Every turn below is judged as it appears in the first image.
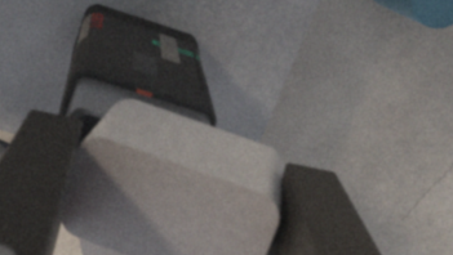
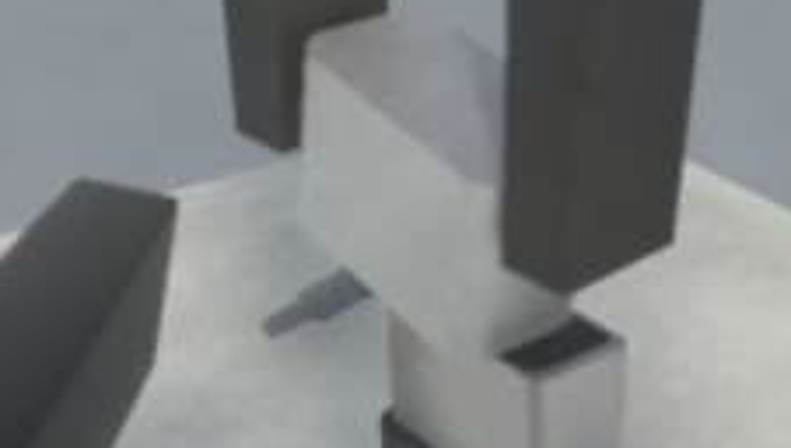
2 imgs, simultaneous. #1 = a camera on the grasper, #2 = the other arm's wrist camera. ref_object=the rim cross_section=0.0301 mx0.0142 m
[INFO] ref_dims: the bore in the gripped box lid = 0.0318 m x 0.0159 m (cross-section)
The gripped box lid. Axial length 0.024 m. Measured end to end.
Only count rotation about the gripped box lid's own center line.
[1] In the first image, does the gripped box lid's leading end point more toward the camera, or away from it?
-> Away
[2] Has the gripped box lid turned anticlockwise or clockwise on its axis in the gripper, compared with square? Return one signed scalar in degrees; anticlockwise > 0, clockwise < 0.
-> -4.4
